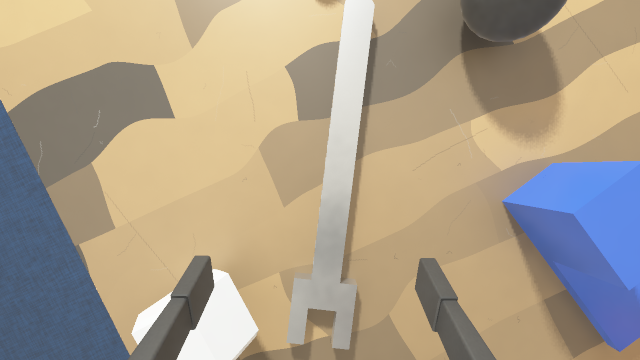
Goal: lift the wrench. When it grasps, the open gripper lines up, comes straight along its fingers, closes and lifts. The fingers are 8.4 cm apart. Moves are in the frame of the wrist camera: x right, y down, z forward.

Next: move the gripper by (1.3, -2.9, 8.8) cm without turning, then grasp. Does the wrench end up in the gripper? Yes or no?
Yes

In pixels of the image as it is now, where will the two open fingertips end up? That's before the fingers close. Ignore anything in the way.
(276, 191) and (395, 193)

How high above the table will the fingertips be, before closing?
0.8 cm

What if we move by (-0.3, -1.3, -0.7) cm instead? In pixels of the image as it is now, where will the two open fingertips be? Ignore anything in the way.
(198, 242) and (413, 245)

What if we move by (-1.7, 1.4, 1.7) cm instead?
(189, 290) and (368, 291)

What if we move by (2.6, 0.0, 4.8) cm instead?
(287, 245) and (434, 247)

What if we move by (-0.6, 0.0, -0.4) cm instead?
(195, 274) and (406, 276)

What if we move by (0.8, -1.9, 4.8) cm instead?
(256, 212) and (403, 213)

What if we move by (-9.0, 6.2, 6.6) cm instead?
(107, 337) and (241, 338)
